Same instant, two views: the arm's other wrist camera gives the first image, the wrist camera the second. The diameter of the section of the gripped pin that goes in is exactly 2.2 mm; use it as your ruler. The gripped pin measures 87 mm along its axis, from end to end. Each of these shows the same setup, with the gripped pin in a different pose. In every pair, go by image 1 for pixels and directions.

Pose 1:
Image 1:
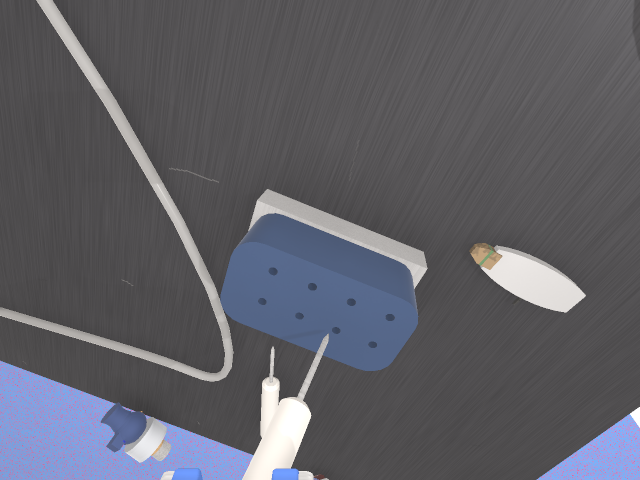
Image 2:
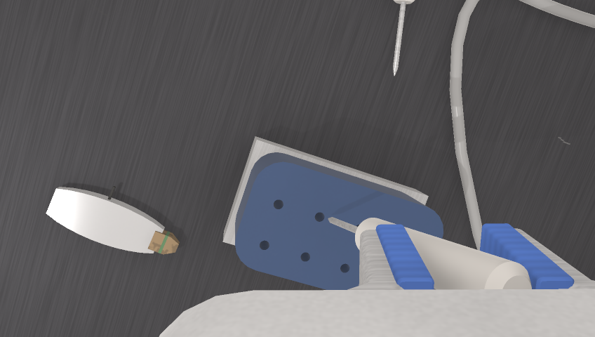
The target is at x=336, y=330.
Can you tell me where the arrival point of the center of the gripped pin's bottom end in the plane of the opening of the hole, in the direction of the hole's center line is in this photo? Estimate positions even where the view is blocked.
x=329, y=329

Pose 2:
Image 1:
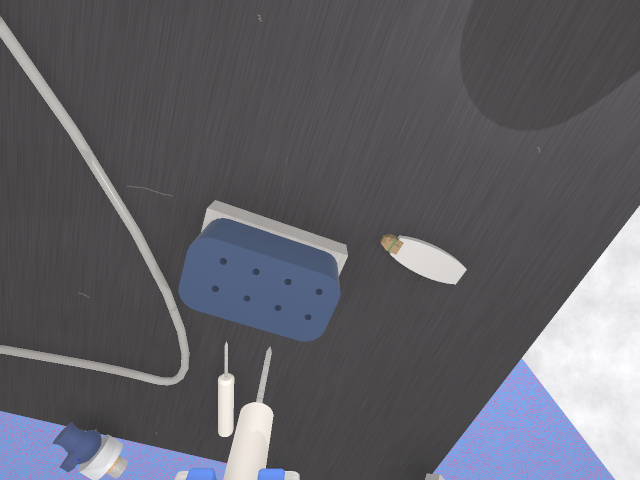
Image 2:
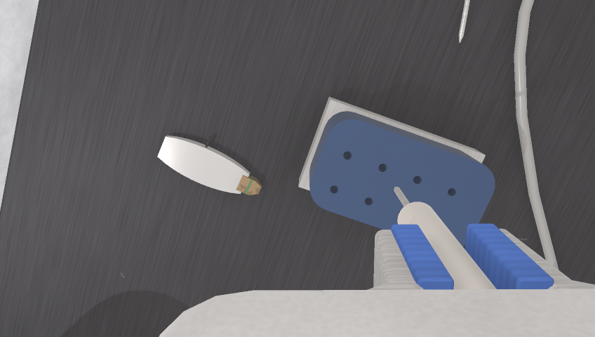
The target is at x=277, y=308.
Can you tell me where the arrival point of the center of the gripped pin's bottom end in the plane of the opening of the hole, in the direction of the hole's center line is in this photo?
x=277, y=308

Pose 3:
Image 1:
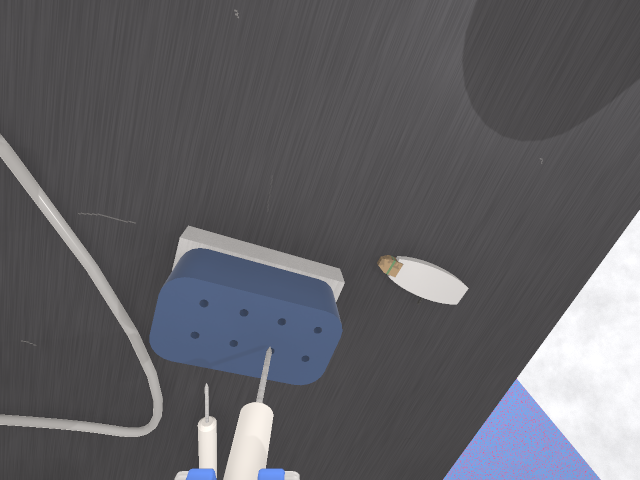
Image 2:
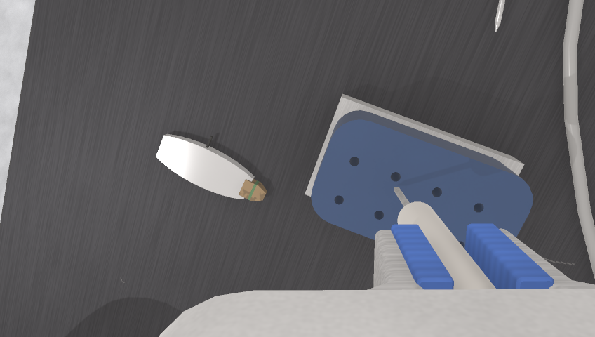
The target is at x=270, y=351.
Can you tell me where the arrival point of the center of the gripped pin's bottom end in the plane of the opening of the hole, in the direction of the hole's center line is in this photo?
x=270, y=344

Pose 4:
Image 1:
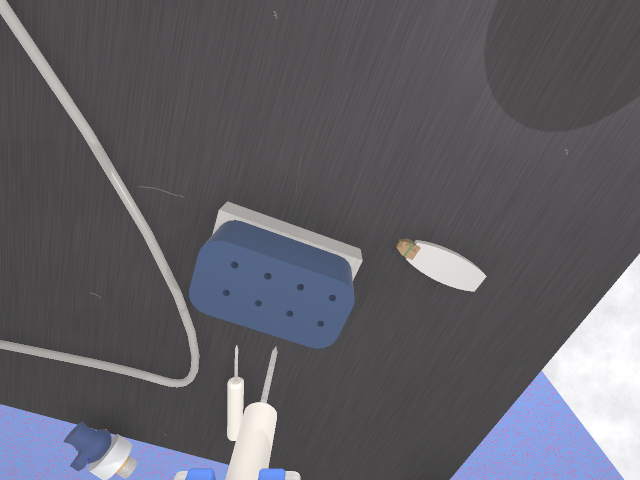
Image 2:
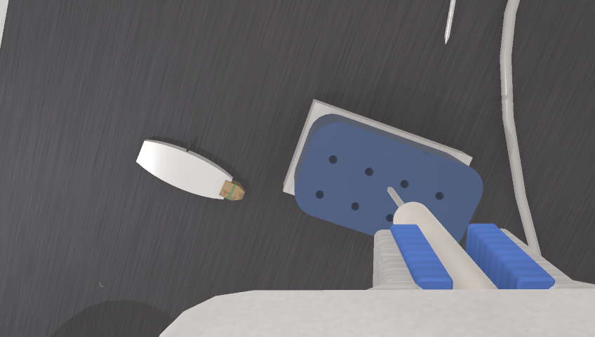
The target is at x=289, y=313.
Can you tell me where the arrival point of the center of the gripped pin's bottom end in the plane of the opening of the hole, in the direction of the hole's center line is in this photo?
x=283, y=313

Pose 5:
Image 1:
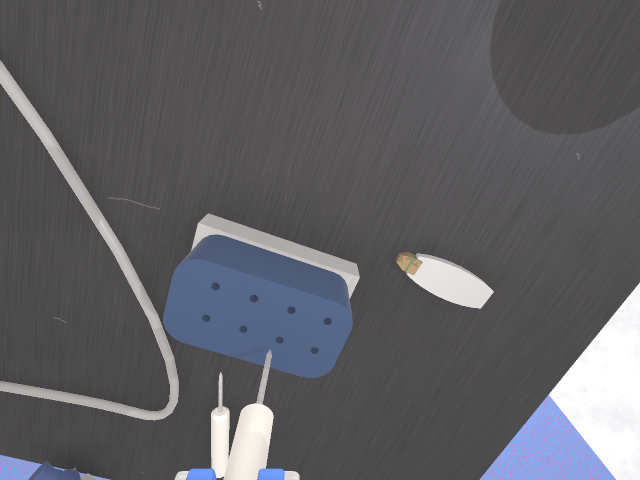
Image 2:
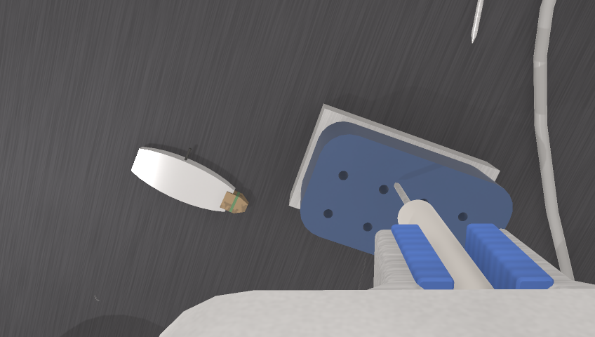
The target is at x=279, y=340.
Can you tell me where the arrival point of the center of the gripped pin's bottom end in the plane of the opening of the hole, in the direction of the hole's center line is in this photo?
x=271, y=346

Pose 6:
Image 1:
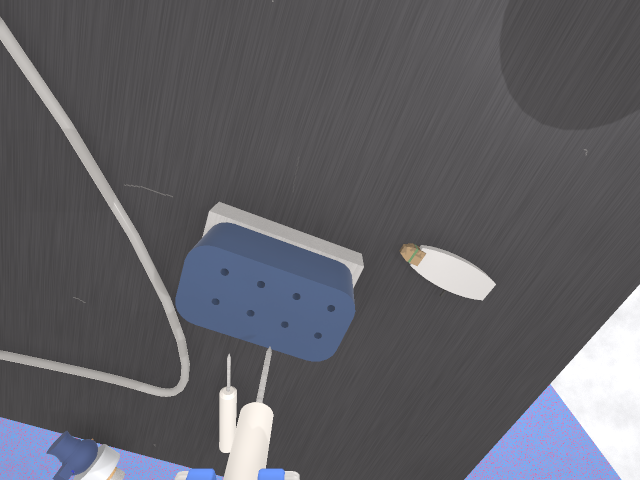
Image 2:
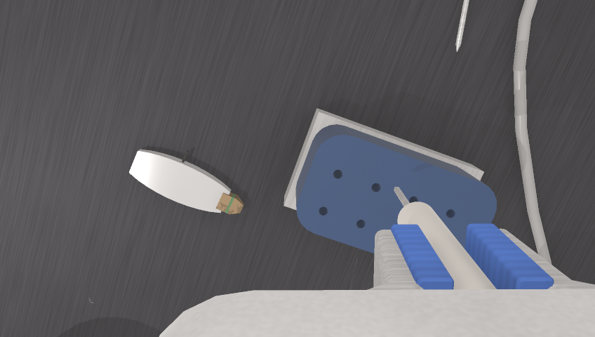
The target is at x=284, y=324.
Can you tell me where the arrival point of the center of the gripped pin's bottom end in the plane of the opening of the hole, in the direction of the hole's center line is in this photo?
x=274, y=330
